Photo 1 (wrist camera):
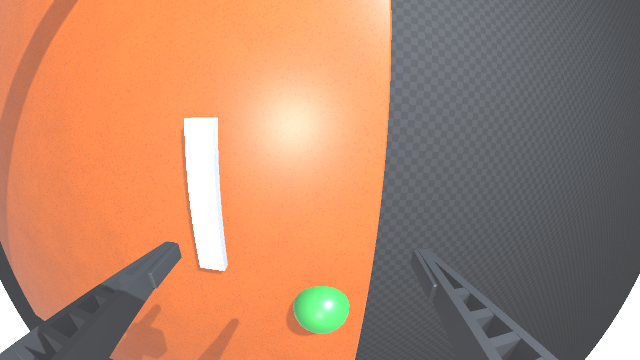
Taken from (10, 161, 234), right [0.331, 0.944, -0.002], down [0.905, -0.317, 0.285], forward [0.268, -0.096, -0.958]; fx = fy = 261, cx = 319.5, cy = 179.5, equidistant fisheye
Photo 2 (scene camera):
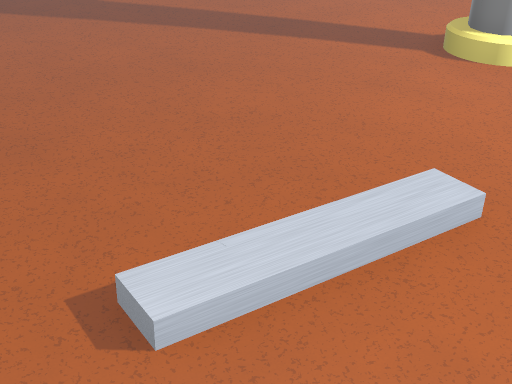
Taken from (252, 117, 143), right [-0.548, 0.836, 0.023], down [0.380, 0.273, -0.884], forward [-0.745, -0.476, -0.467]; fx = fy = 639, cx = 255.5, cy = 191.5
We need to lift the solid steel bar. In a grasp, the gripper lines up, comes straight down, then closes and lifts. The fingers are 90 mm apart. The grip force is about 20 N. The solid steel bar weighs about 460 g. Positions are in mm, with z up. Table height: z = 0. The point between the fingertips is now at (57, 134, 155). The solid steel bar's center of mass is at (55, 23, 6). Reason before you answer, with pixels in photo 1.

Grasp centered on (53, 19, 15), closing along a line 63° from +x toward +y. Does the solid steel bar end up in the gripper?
Open fingertips: (160, 195) and (240, 209)
Their height above the table: 15 mm
Way in: clear.
Between the pads: nothing. They close 3 mm short of it.
Answer: No.
